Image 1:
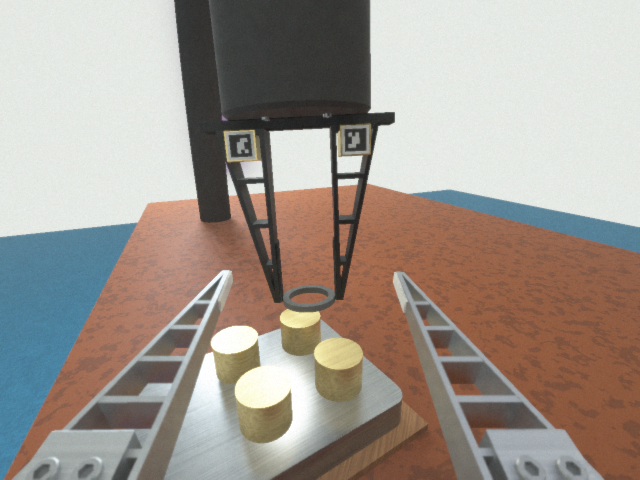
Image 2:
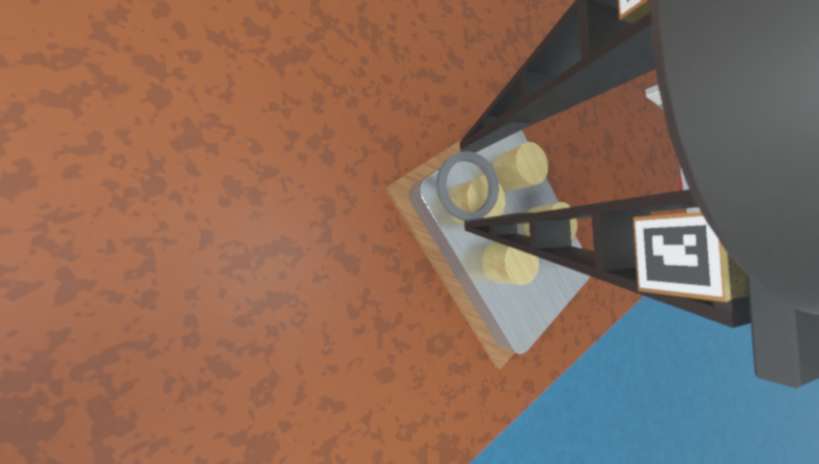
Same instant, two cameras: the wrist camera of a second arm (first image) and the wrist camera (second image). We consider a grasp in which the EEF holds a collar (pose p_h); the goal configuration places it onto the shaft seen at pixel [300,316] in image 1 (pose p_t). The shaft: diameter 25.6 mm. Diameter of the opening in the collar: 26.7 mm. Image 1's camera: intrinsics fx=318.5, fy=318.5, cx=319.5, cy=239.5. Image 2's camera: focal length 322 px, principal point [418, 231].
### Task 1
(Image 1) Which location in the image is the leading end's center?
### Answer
[309, 300]
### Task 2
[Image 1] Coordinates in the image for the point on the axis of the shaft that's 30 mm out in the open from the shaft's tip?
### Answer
[298, 272]
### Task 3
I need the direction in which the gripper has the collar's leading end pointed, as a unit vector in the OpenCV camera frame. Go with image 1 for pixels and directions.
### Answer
[0.05, 0.97, 0.25]
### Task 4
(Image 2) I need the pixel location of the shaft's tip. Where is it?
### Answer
[486, 198]
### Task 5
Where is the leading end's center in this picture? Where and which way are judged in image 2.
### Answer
[466, 187]
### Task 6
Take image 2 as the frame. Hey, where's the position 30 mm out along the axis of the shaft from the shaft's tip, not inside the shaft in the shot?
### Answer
[528, 188]
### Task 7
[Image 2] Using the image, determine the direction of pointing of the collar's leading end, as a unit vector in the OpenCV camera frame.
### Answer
[-0.37, 0.05, 0.93]
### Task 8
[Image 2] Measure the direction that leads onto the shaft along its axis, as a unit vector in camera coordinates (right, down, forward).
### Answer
[-0.44, 0.08, 0.89]
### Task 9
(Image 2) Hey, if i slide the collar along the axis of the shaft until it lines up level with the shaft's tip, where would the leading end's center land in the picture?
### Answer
[463, 187]
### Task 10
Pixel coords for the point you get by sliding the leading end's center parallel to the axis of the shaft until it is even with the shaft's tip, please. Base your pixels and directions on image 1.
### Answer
[309, 304]
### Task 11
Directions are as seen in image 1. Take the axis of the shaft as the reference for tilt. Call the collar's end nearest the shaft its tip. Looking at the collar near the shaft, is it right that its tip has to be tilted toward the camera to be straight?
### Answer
No
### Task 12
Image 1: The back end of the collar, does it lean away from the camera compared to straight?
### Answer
Yes
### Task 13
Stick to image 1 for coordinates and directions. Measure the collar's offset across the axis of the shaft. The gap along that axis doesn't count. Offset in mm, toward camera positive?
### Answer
-14.5 mm
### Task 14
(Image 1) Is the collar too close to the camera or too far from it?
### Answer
Too far
